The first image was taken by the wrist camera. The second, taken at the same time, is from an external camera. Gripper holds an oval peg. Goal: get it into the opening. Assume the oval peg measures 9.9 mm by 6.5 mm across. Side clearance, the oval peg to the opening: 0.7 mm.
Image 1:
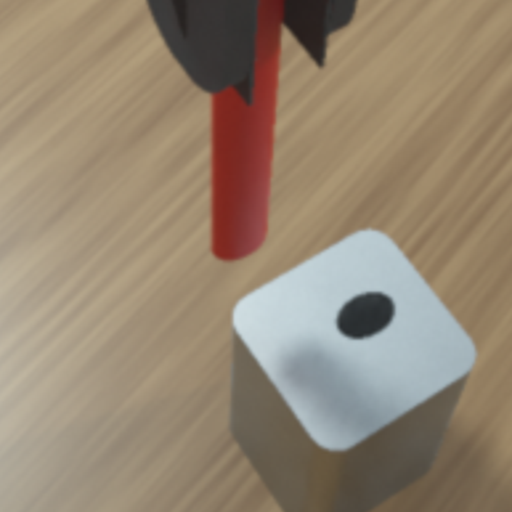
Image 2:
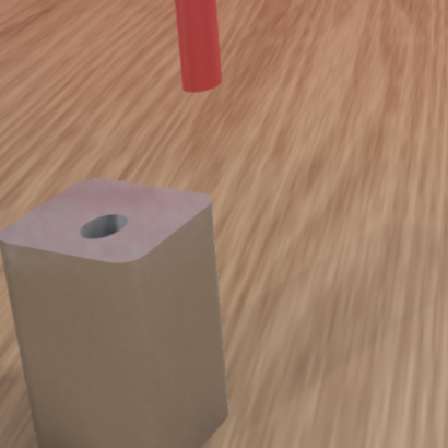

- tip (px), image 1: [239, 239]
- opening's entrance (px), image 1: [365, 315]
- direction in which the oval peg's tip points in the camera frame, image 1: [-0.02, 0.55, 0.84]
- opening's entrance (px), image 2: [103, 226]
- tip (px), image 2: [202, 84]
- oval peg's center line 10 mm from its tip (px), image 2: [198, 30]
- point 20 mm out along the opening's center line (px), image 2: [89, 125]
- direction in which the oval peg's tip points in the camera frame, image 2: [0.05, 0.88, 0.47]
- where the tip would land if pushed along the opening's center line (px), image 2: [212, 200]
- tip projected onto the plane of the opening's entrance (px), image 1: [236, 304]
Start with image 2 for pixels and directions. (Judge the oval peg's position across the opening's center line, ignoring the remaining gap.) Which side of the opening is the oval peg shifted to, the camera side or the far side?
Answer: The far side, 7.0 mm.
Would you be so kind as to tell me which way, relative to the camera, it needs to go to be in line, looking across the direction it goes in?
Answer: Toward the camera
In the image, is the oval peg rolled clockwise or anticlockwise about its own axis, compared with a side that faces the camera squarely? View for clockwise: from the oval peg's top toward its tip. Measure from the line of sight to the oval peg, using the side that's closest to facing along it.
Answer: clockwise
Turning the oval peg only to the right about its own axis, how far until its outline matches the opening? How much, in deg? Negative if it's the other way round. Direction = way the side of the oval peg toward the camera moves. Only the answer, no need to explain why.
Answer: -2
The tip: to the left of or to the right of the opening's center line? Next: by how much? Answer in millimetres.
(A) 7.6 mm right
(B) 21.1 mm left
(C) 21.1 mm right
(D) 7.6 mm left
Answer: C
